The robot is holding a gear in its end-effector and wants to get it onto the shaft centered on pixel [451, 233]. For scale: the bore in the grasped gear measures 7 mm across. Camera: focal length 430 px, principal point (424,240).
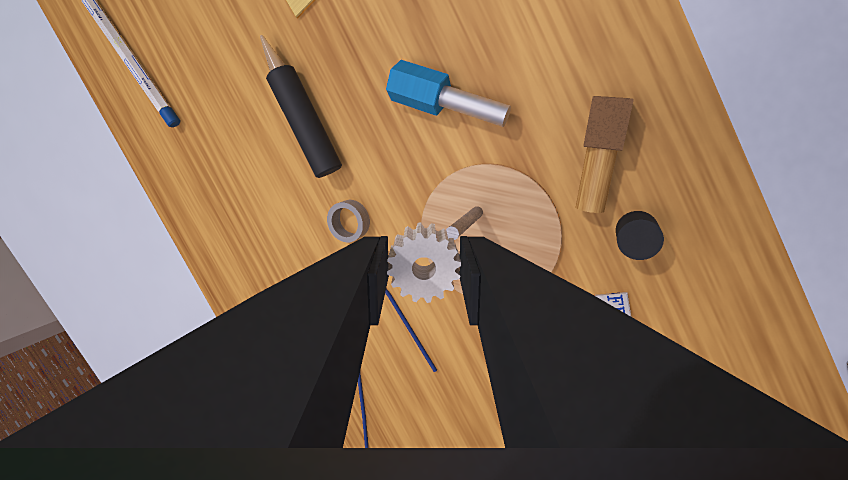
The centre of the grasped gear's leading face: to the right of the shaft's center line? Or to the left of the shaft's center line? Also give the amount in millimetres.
11.5 mm right

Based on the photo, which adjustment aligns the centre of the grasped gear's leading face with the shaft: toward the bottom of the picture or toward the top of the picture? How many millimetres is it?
11.6 mm down

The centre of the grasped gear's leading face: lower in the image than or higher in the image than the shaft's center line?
higher
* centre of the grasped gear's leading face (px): (423,255)
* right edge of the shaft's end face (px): (458,234)
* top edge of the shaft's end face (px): (452,226)
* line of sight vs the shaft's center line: 24 deg
